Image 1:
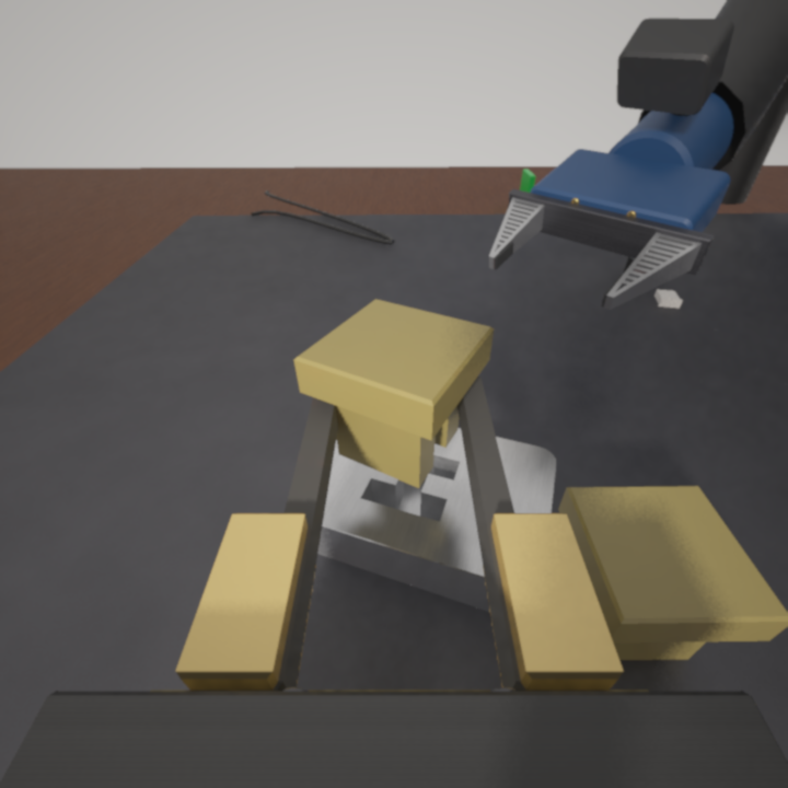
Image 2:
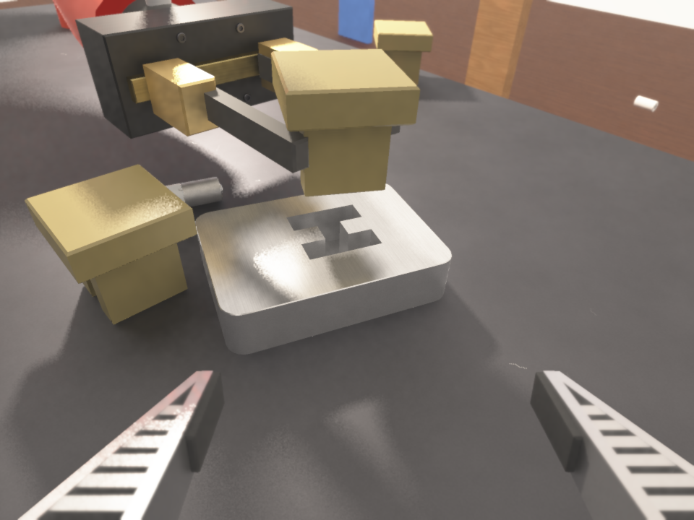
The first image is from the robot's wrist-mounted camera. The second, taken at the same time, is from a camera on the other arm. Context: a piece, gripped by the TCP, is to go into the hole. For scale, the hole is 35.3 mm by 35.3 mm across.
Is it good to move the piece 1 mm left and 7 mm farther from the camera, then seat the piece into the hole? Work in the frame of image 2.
No. That move goes the wrong way. Twist the piece 10° counterclockwise, as seen from its back end. Move the piece 1 mm left and 7 mm closer to the camera. Then push it straight in.
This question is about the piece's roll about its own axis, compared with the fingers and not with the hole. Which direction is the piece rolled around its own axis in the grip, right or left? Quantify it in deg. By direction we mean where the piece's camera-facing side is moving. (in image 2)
29° left
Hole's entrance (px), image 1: (412, 479)
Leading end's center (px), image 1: (400, 443)
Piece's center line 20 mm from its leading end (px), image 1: (399, 404)
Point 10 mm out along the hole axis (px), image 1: (412, 463)
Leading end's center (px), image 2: (337, 174)
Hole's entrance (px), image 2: (332, 229)
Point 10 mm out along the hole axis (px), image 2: (333, 212)
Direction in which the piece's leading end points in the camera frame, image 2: [-0.04, 0.78, 0.63]
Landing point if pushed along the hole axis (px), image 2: (336, 222)
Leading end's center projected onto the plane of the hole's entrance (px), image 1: (400, 486)
